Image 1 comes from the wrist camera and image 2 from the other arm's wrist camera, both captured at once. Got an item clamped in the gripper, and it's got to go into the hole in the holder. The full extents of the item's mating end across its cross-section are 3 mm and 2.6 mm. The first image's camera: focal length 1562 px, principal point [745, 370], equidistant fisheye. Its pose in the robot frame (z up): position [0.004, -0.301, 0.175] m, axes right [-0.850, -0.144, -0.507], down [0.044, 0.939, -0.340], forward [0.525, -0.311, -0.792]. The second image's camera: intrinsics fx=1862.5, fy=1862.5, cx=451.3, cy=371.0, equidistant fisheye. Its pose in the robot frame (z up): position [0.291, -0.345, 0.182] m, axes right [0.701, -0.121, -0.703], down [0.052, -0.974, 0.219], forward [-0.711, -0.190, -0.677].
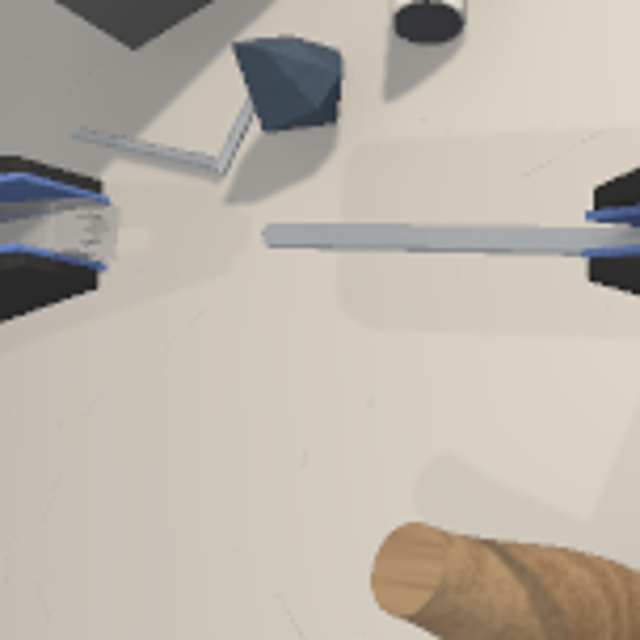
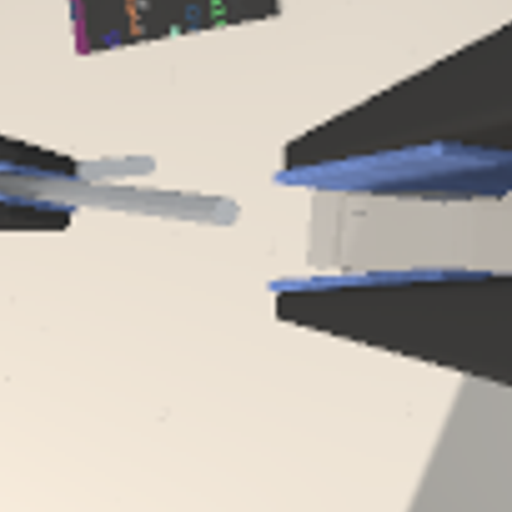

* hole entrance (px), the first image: [98, 228]
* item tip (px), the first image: [268, 235]
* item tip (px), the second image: [227, 212]
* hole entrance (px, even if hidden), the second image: [346, 230]
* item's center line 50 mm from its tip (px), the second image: [40, 188]
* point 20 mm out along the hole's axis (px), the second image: [243, 224]
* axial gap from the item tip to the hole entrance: 26.7 mm
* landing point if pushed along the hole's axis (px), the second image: [361, 218]
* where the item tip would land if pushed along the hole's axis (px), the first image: [105, 240]
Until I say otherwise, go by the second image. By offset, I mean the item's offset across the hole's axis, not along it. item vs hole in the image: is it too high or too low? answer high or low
high
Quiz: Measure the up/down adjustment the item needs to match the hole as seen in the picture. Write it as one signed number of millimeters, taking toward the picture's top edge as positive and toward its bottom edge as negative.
-1.1 mm
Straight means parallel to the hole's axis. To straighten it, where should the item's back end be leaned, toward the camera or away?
It should be leaned away from the camera.
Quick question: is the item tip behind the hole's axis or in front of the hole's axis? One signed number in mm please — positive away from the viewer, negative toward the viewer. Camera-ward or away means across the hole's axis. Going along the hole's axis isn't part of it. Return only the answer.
1.5
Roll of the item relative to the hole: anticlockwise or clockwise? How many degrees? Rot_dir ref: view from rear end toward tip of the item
Hard to tell from this view: somewhere between 36.0° clockwise and 3.0° anticlockwise. A closer look or another angle would help.
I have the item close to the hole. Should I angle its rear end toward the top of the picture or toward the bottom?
Bottom
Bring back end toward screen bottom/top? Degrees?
Toward screen bottom, 2.2°
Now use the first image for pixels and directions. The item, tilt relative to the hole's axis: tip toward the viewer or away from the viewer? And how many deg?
away, 2.4°
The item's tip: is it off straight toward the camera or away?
Away, by 2.4°.
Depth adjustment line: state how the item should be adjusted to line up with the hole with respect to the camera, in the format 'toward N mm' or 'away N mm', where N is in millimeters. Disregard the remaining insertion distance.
toward 1.2 mm
